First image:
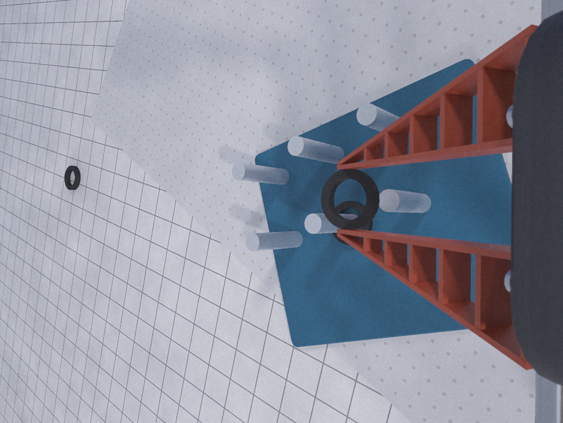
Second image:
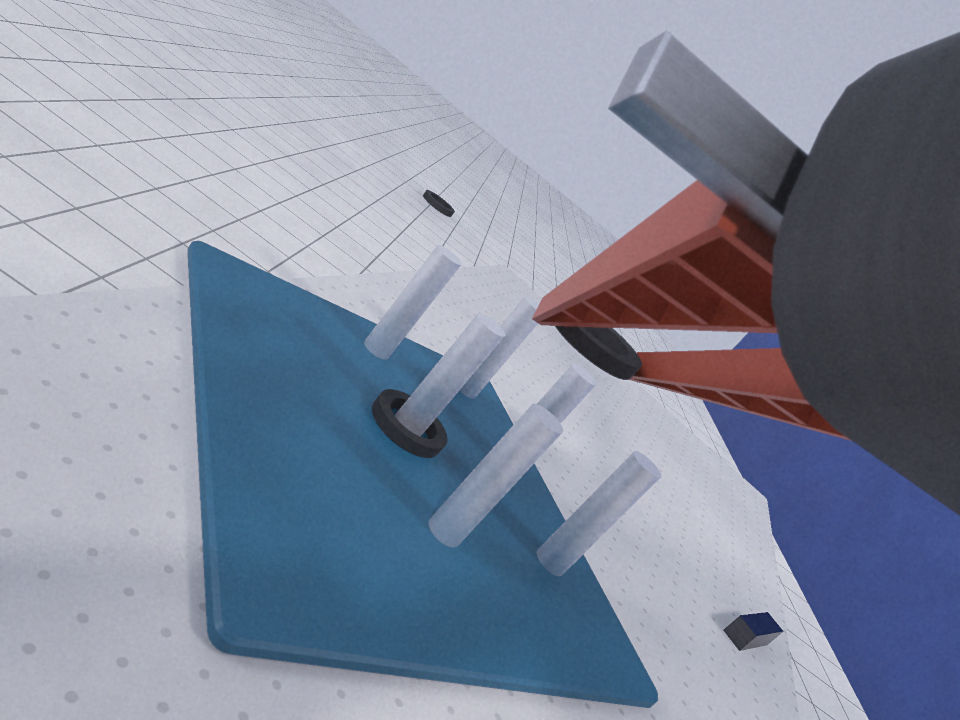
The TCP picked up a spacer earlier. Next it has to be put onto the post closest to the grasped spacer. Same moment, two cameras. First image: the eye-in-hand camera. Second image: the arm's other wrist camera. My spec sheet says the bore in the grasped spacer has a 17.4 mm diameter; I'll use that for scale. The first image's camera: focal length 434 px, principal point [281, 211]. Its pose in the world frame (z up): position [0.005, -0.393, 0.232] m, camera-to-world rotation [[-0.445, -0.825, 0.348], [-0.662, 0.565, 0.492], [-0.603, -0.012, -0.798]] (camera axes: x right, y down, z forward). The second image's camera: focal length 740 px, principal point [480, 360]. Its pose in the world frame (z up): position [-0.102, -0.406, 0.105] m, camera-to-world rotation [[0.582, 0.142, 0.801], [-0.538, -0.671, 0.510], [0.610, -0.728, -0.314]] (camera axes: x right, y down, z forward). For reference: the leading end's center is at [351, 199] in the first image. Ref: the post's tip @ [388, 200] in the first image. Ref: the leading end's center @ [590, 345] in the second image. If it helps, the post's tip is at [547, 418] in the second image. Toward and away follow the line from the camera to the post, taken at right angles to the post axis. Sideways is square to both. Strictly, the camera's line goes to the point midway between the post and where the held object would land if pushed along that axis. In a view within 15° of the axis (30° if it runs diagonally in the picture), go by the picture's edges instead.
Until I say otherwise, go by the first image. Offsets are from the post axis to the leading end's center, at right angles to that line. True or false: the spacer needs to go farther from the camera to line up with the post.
False

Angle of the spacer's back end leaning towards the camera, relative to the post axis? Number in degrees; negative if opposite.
+1

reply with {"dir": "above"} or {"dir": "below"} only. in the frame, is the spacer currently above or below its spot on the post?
{"dir": "below"}

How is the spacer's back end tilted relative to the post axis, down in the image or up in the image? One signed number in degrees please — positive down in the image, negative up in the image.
+2

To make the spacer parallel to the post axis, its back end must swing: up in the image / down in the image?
up

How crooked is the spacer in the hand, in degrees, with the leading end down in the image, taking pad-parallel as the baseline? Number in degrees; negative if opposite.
0
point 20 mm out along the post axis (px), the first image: [368, 199]
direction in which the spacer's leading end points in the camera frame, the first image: [0.59, -0.02, 0.81]
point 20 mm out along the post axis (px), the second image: [600, 359]
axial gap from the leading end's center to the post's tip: 19.3 mm
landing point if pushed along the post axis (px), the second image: [541, 400]
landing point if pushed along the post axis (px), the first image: [371, 200]

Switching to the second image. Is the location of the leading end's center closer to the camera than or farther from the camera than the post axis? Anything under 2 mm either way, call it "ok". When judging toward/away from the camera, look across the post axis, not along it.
farther

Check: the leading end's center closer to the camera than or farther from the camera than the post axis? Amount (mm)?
farther, 7.1 mm
